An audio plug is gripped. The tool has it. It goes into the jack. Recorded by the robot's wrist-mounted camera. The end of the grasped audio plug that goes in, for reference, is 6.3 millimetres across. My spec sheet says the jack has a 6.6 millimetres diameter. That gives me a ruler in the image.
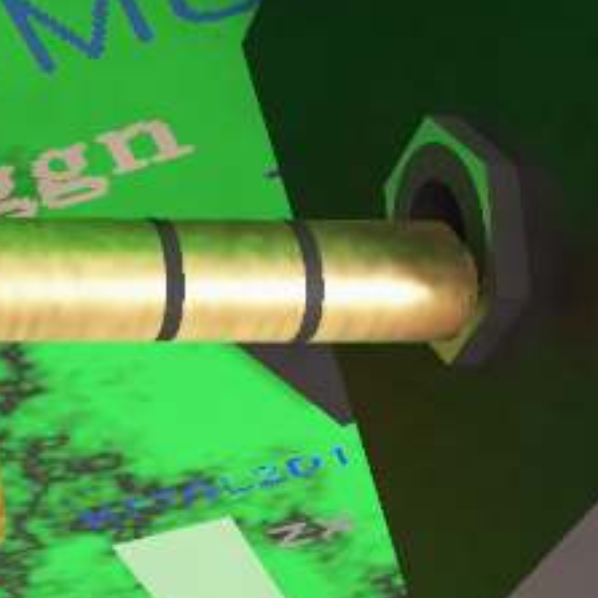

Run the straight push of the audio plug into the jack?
Not yet. Shift the audio plug 2.3 mm toward the top of the picture and 4.2 mm to the far side. Then slide it straight in.
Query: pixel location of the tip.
[457, 280]
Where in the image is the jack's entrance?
[437, 237]
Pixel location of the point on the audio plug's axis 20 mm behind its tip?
[101, 278]
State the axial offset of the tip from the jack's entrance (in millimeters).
1.2 mm
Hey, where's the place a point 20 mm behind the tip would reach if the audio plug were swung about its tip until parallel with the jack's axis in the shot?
[103, 273]
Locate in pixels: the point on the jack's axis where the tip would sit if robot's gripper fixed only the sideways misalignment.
[418, 237]
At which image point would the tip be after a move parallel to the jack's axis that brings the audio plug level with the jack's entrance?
[477, 281]
